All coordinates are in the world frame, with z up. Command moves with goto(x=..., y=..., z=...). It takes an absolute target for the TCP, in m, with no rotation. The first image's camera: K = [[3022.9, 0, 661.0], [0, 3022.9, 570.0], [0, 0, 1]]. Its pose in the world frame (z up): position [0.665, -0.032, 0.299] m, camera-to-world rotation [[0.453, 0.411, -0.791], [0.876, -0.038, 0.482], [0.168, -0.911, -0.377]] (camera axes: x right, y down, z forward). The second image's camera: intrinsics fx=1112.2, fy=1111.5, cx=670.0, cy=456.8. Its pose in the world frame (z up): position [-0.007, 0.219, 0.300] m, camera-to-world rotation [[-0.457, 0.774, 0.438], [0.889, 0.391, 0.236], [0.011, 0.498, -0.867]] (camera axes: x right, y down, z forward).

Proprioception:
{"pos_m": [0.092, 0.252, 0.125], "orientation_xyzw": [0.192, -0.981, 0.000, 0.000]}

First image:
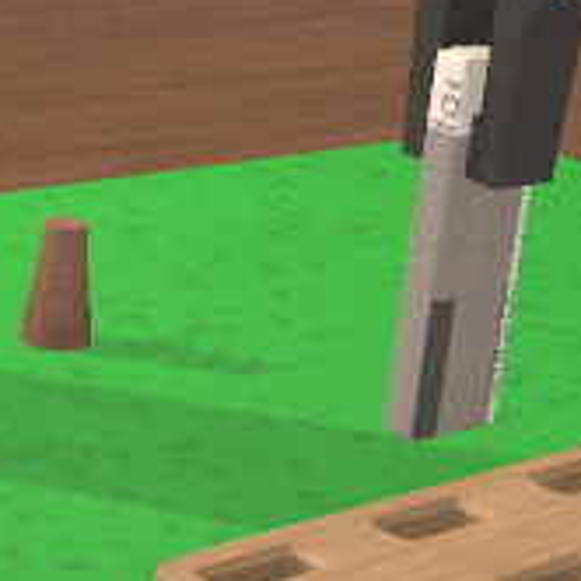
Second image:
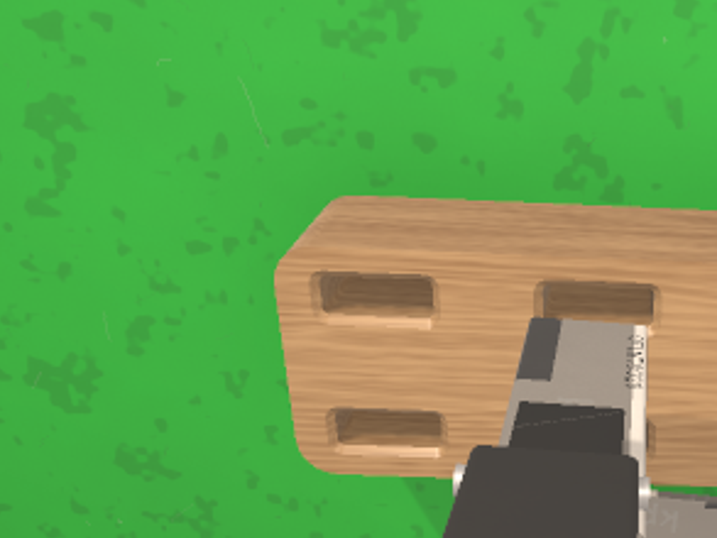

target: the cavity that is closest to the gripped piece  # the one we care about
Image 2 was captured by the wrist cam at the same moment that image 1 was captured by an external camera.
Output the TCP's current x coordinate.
0.092
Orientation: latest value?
[0.192, -0.981, 0.000, 0.000]
